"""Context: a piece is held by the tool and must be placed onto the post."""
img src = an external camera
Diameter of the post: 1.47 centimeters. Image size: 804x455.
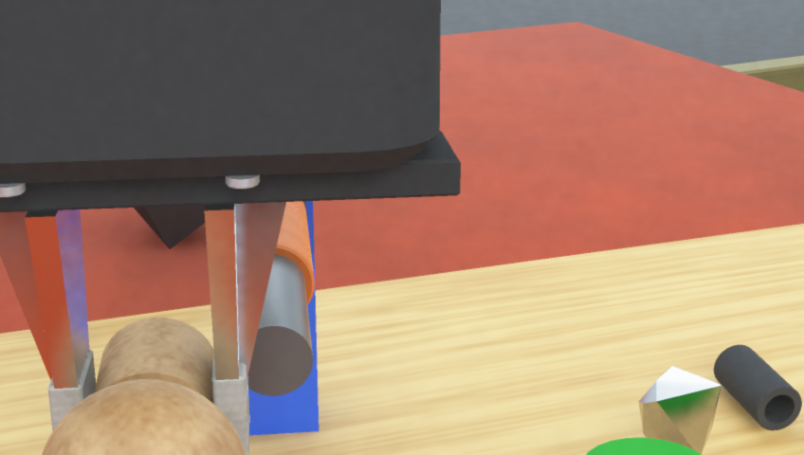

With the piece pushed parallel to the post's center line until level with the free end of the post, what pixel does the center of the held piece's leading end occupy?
x=162, y=352
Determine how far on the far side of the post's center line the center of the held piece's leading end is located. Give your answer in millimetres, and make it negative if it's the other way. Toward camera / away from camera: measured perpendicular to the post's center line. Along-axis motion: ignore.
-1
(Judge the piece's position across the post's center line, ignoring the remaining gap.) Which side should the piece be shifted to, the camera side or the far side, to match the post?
The far side, 1 mm.
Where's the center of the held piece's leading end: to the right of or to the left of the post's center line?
Left
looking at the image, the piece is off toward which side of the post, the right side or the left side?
the left side
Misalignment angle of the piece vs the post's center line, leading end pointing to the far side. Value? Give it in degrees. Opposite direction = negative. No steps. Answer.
-3
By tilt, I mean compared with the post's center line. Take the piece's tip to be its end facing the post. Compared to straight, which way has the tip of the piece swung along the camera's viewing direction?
Toward the camera
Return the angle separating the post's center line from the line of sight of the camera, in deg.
27°
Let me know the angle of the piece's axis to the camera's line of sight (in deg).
30°
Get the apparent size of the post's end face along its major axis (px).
79 px
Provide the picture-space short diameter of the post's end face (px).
69 px
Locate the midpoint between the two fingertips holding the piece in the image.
x=156, y=441
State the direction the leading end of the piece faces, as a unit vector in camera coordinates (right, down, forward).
[-0.12, -0.40, 0.91]
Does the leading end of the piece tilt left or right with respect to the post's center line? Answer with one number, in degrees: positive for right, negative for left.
0
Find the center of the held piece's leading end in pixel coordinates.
x=159, y=367
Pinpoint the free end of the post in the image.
x=273, y=361
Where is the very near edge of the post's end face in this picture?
x=276, y=326
